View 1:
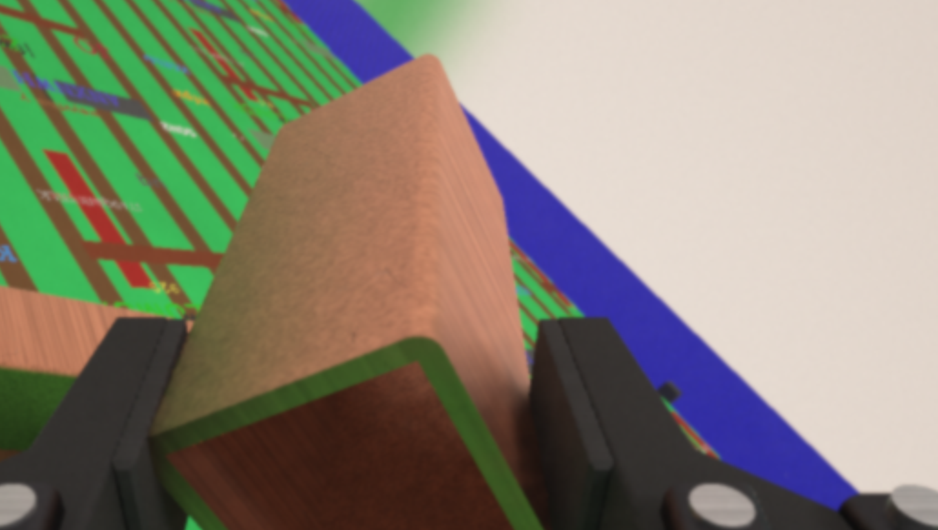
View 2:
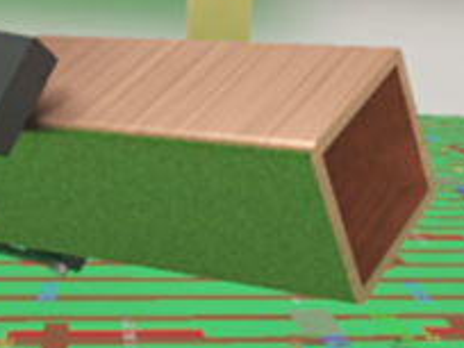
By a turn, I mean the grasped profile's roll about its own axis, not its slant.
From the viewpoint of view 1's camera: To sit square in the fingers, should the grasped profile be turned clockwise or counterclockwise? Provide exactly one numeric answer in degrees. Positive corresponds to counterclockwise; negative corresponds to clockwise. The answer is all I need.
-27

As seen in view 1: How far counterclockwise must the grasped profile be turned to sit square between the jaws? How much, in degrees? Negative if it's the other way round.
-27

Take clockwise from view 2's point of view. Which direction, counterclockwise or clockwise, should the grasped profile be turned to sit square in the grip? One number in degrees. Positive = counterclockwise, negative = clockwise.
+27

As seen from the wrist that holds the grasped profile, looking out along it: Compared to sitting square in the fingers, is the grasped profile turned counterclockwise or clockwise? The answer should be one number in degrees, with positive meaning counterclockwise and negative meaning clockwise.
+27
